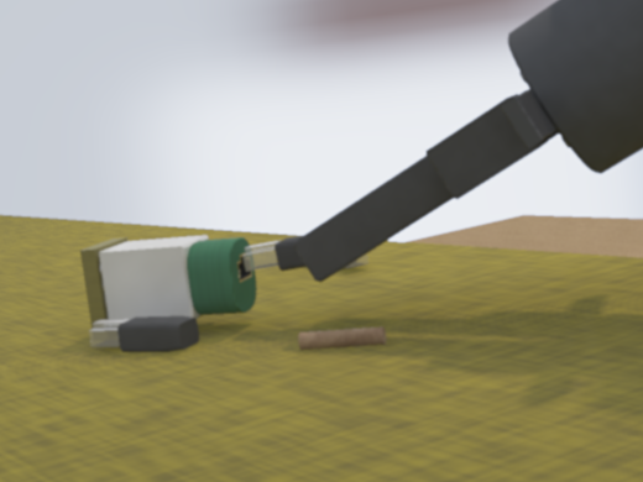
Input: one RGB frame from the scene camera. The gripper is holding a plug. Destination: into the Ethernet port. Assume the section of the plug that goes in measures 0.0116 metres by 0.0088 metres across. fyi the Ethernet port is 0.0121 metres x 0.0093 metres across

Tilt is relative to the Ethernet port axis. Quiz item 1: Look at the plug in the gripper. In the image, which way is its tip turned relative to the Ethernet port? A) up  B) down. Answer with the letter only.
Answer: B

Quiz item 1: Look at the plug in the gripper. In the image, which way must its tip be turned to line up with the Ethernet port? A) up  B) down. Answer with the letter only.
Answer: A

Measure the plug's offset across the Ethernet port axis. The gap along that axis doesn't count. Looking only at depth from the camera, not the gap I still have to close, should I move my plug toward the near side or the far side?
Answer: Toward the far side.

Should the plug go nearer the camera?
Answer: No

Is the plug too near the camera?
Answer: Yes

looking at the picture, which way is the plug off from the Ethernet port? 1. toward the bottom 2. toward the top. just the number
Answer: 2

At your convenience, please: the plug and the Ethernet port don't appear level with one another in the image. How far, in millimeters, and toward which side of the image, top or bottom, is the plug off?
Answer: Toward the top, 3.3 mm
